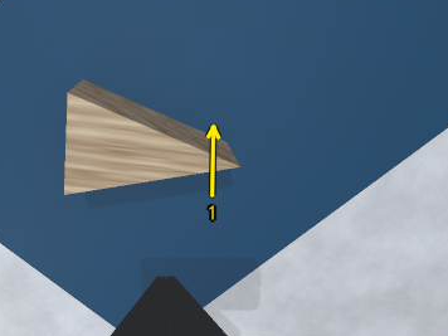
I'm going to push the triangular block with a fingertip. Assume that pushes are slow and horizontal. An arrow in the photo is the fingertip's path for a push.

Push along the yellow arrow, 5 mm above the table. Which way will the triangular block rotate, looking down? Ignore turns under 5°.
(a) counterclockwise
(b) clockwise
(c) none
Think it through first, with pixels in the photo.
The push goes from (212, 195) to (213, 127).
In the photo, it goes mostly up.
The center of mass is at (127, 141). Projected to the push's height, it's at (129, 133).
The push's line passes right of the center of mass.
Pushing up, right of the center of mass, turns it counterclockwise.
Answer: a
